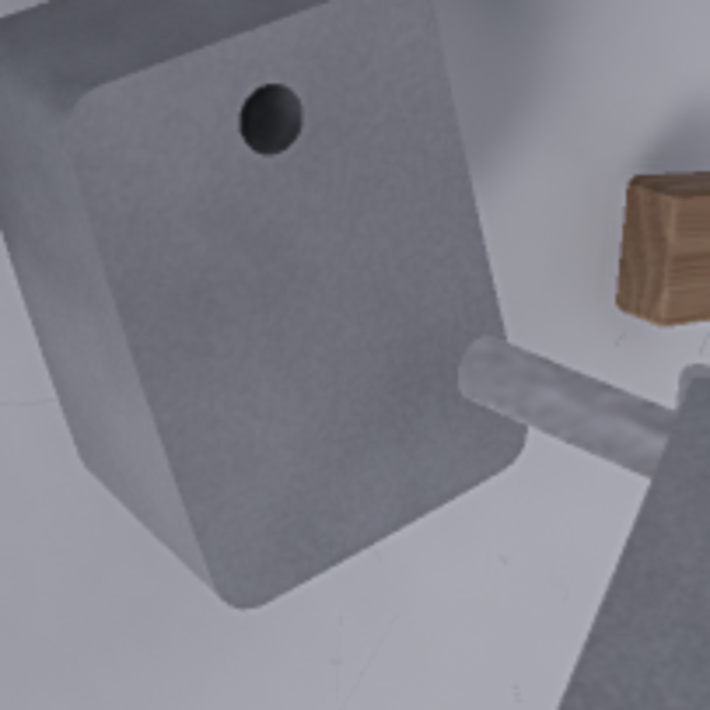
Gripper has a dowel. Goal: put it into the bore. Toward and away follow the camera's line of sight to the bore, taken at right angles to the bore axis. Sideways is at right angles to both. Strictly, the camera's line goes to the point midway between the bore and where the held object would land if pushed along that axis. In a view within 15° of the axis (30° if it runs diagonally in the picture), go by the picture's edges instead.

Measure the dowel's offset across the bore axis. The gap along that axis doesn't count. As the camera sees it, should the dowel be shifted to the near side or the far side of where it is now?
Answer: the near side
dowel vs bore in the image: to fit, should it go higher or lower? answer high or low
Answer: high
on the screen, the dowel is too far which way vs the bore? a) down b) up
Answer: a
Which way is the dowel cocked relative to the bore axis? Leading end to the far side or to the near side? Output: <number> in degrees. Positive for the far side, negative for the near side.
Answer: -11
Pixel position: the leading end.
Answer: (481,367)
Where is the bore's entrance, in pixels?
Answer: (271,119)
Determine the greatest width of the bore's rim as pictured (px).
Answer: 73
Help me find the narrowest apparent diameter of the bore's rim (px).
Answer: 63
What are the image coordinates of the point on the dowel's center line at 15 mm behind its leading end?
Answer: (603,420)
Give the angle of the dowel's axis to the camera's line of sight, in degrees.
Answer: 52
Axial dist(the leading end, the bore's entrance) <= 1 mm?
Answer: No
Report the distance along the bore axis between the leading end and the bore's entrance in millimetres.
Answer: 20.4 mm
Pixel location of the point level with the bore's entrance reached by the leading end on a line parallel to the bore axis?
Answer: (369,307)
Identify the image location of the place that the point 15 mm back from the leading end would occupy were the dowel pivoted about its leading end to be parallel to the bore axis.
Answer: (580,418)
